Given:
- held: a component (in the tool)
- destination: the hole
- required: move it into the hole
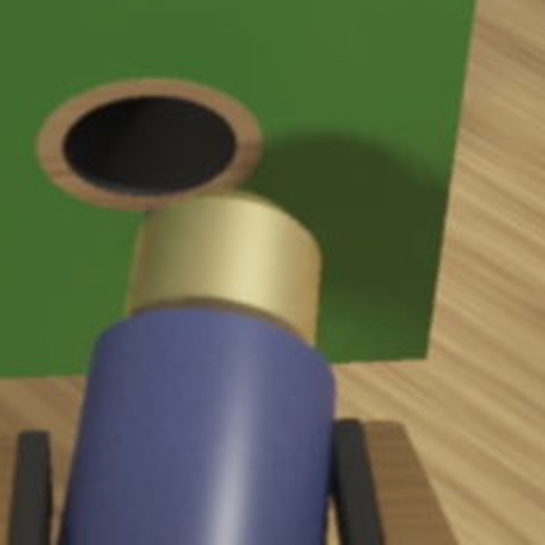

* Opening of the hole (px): (149, 147)
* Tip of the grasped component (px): (231, 225)
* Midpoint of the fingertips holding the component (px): (190, 457)
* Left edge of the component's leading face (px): (169, 219)
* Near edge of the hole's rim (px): (145, 94)
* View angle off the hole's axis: 56°
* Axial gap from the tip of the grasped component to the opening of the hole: 10.9 mm
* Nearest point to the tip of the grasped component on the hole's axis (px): (152, 250)
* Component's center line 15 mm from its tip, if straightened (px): (242, 387)
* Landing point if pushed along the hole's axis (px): (224, 123)

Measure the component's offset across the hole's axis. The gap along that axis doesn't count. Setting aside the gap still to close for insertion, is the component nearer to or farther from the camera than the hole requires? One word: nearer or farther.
nearer

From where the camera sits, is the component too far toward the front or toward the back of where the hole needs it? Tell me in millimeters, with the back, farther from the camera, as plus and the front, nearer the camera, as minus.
-3.4 mm

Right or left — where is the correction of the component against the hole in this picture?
Left

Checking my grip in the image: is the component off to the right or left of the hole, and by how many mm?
Right, 7.2 mm
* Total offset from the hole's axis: 8.0 mm
